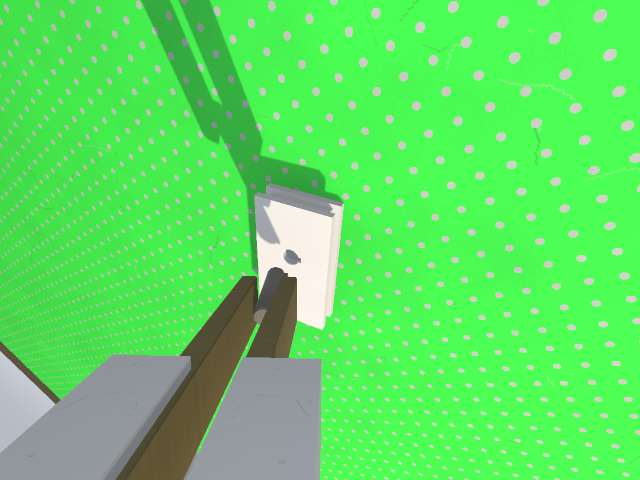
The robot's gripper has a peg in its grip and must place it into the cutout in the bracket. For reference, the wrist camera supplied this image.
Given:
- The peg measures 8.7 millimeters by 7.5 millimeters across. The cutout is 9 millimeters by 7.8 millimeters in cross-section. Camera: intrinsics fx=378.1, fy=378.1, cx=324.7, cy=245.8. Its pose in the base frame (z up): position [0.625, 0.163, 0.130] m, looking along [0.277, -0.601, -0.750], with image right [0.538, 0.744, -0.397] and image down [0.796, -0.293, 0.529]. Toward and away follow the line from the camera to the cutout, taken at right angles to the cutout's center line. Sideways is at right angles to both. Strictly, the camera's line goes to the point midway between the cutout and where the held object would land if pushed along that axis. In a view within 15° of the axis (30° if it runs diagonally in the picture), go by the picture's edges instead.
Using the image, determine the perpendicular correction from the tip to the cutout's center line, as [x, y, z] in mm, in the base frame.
[-1.2, 2.5, 0.0]

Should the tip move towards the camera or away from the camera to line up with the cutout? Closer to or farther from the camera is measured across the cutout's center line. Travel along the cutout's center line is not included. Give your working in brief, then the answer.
Tip at [276, 274], cutout at [290, 257]
Gap along the axis ≈ 10.4 mm
Pushed straight in, it lands at [287, 260]
Its miss has a component of 4.3 px away from the camera
Scale that way ≈ 1.55 px/mm
Offset = 4.3 / 1.55 = 2.8 mm
Answer: towards

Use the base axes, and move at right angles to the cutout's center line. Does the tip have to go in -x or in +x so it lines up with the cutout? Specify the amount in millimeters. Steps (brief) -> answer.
Move right ≈ -0.2 mm, along [0.94, 0.35, 0.00]
Move away from the camera ≈ -2.7 mm, along [0.35, -0.94, 0.00]
x: -0.2 × 0.94 + -2.7 × 0.35 = -1.1 mm
Answer: -x, 1.1 mm

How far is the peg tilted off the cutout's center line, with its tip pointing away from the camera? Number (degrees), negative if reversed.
22

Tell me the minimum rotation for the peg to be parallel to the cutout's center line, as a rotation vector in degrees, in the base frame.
[25, -3, 0]

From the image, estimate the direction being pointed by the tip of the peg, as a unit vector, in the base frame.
[-0.05, -0.42, -0.91]

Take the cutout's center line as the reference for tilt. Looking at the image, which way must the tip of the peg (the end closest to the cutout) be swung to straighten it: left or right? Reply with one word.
right

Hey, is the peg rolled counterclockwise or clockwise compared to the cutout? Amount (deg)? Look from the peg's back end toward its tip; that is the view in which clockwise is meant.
counterclockwise, 6°
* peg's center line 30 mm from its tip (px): [264, 313]
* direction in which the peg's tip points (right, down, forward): [0.02, -0.40, 0.92]
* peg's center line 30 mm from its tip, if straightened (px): [236, 322]
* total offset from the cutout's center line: 2.8 mm
